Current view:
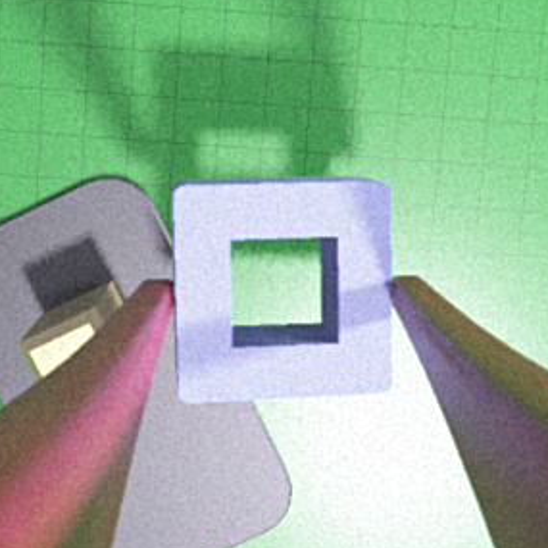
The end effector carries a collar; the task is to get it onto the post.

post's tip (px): (74, 367)
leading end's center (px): (271, 275)
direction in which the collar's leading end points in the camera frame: [-0.09, -0.08, 0.99]
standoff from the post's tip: 0.0053 m
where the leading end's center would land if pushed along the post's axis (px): (270, 269)
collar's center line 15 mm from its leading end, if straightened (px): (272, 295)

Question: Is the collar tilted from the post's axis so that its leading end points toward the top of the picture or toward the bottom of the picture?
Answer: down

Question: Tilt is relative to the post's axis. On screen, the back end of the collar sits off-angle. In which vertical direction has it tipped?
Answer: Up

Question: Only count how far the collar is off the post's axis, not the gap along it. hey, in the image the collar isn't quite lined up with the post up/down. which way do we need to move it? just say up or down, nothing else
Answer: down

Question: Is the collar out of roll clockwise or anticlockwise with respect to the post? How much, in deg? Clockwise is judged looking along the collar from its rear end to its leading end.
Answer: clockwise, 25 degrees

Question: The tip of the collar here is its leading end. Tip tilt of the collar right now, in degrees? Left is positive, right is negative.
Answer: +6°

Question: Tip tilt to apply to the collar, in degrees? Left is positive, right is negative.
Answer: -6°
